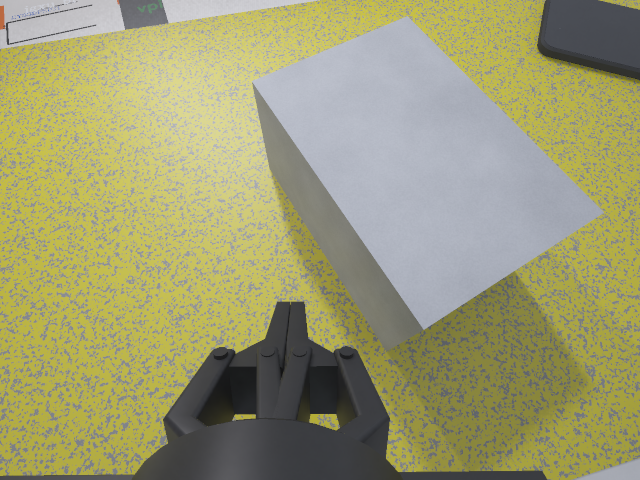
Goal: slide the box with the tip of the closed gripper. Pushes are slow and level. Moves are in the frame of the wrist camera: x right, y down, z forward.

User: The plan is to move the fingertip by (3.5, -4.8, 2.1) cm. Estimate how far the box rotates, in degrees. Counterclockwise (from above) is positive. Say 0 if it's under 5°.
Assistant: 0

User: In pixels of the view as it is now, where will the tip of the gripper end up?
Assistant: (367, 212)

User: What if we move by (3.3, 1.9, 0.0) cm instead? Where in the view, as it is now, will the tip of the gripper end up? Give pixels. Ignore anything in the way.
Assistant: (369, 366)

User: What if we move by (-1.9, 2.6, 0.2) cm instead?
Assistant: (247, 381)

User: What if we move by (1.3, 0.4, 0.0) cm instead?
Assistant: (322, 332)
